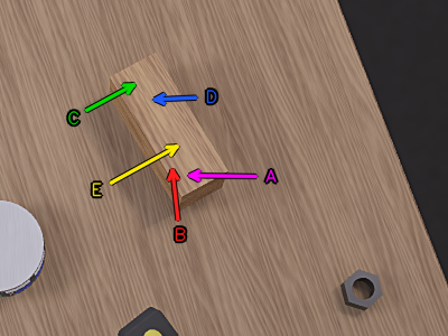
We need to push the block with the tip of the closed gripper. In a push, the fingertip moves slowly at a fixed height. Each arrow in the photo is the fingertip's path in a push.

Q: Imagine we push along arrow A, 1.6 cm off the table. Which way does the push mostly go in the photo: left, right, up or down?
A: left

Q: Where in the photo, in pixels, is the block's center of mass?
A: [166, 133]

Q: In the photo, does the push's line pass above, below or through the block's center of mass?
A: Below it

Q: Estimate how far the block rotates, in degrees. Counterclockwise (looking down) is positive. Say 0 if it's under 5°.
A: -20
